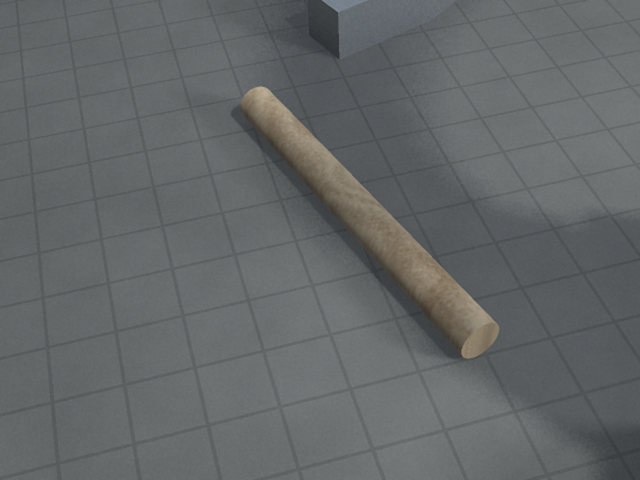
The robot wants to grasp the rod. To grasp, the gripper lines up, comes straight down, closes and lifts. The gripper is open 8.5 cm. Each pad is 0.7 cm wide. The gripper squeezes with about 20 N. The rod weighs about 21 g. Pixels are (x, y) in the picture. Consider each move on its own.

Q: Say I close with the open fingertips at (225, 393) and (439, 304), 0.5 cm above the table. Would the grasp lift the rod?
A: No.

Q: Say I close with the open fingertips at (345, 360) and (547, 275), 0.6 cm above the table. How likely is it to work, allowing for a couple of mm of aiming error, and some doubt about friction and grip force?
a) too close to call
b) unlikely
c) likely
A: c

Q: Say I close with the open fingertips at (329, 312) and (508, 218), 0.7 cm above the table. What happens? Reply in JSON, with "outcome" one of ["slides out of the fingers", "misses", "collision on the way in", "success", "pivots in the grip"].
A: {"outcome": "success"}

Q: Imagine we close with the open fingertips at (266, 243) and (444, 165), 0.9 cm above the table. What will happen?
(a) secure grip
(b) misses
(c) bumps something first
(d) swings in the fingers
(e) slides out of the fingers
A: a

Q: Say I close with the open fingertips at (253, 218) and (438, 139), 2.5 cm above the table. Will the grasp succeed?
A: No

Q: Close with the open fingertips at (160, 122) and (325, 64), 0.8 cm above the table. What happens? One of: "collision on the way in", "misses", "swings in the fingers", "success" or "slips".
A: misses

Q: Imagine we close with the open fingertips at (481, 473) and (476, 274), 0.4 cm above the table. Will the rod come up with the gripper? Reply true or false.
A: false
